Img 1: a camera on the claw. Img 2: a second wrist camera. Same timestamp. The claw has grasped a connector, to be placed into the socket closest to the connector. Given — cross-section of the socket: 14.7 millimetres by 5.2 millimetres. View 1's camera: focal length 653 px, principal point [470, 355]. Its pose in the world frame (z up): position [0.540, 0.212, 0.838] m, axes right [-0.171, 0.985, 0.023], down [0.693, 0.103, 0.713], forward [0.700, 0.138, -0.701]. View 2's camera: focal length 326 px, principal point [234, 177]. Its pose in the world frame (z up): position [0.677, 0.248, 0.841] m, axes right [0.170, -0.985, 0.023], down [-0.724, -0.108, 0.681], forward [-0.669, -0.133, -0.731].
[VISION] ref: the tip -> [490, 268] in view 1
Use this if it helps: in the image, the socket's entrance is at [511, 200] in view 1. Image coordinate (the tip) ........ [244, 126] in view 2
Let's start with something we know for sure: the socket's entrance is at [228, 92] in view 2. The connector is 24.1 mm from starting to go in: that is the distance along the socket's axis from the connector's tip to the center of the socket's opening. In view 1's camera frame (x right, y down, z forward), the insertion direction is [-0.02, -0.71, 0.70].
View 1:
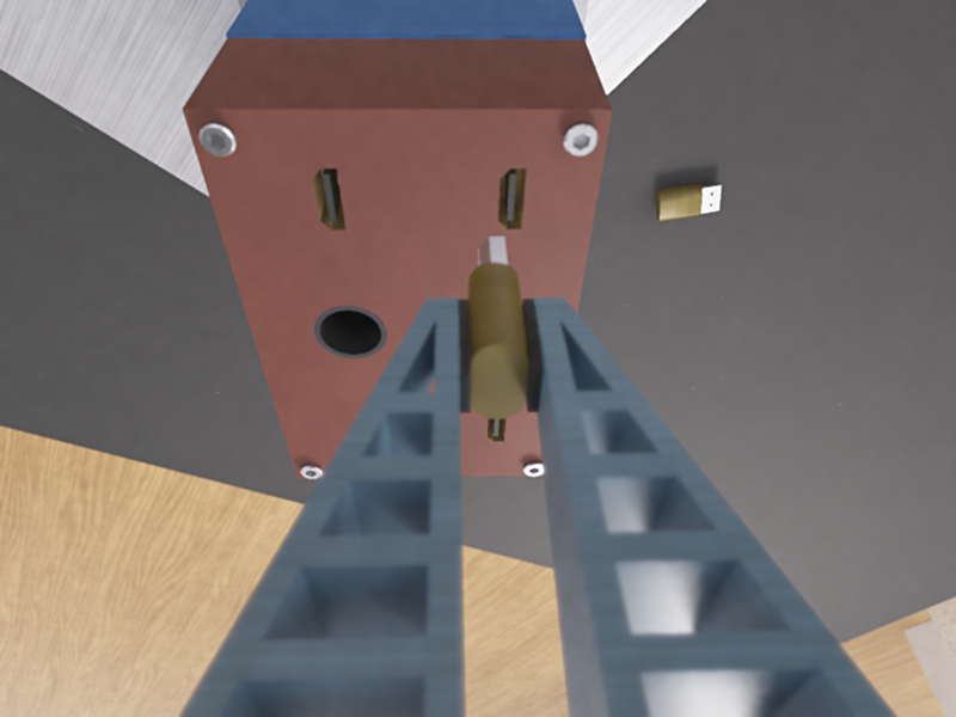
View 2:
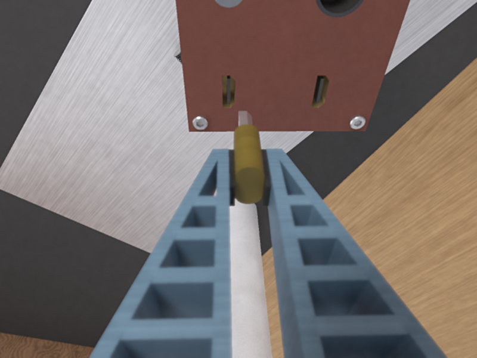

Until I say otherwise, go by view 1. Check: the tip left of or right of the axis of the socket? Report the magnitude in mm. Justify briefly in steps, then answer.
Tip at [490, 268], socket at [511, 200]
Gap along the axis ≈ 24.1 mm
Pushed straight in, it lands at [485, 197]
Its miss has a component of 25.8 px left
Scale that way ≈ 4.78 px/mm
Offset = 25.8 / 4.78 = 5.4 mm
So: Left, 5.4 mm
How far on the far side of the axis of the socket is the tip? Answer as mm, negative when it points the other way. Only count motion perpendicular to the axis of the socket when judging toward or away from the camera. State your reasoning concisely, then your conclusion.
View 1: tip at [490, 268], socket at [511, 200]
View 2: tip at [244, 126], socket at [228, 92]
Let g be the gap along the axis, d the offset away from view 1's camera, and s the offset to the right in view 1
s ≈ -5.4 mm
In view 1 it looks 11.6 mm out along the axis: 0.54 g + 0.84 d + 0.03 s = 11.6
In view 2 it looks 12.2 mm out along the axis: 0.47 g - 0.87 d + 0.1 s = 12.2
Solving: g = 24.2 mm, d = -1.6 mm
So: -1.6
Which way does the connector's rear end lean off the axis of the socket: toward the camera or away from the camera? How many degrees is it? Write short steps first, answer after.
Tip at [490, 268]
20 mm back along its center line: [495, 341]
If it were straight, that would be at [495, 345]
The difference has a component of 3.4 px toward the camera
At about 4.41 px/mm, that's 3.4 / 4.41 = 0.8 mm
Its rear end leans asin(0.8 / 20) = 2° that way, so its tip points away from the camera
So: Toward, 2 degrees
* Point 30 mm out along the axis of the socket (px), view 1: [522, 292]
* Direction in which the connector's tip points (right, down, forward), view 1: [-0.02, -0.69, 0.73]
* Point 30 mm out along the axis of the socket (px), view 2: [229, 134]
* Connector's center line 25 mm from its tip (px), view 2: [248, 175]
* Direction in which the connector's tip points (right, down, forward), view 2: [-0.03, -0.71, 0.70]
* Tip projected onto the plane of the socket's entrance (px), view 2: [242, 93]
